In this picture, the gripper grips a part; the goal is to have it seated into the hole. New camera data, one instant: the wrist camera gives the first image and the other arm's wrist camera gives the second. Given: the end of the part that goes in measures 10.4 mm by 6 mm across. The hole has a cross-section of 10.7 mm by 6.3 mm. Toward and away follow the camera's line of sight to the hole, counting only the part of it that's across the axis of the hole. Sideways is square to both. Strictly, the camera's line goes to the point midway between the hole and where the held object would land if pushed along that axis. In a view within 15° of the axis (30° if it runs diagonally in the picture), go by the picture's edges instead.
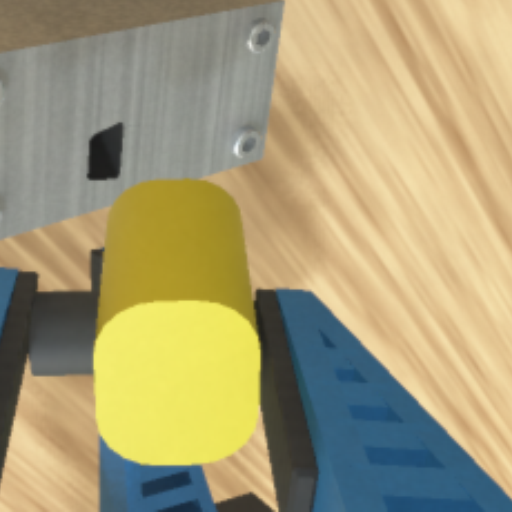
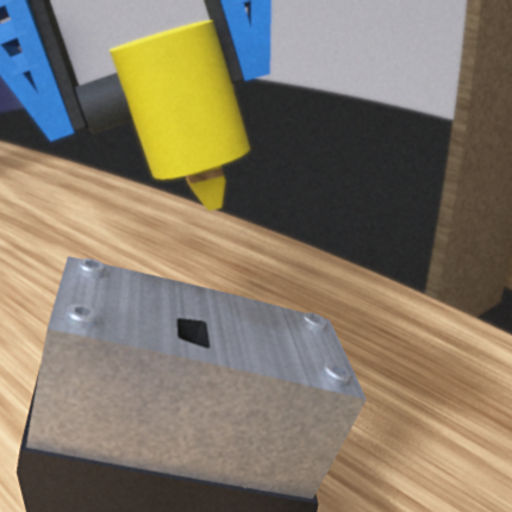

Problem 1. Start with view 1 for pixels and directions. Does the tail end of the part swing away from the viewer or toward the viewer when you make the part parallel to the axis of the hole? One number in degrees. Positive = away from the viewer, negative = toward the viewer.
24
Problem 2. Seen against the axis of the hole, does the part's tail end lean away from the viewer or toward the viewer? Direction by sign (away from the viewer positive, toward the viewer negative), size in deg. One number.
-24
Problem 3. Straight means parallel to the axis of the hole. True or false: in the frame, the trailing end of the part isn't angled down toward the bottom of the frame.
False
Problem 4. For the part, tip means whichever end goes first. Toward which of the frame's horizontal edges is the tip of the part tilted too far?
Toward the top edge
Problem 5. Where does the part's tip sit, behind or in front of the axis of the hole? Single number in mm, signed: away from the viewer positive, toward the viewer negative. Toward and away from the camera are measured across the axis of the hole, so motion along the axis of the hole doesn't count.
-6
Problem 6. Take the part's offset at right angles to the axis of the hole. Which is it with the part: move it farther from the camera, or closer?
Move it farther from the camera, 6 mm.
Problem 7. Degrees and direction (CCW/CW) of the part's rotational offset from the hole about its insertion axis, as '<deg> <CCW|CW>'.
5 CCW
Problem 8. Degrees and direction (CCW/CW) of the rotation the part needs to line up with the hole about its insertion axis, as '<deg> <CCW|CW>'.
5 CW
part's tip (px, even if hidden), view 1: (174,207)
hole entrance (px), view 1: (105,154)
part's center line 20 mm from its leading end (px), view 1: (175,304)
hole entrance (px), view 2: (192,331)
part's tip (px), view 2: (213,206)
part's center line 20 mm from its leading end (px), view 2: (181,103)
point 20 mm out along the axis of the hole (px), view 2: (224,237)
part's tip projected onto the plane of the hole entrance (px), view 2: (177,315)
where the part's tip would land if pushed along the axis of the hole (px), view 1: (92,129)
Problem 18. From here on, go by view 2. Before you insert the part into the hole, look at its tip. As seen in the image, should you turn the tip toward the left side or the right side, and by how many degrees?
The left side, 33 degrees
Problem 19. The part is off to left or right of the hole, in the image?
Left
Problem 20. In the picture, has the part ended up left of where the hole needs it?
Yes
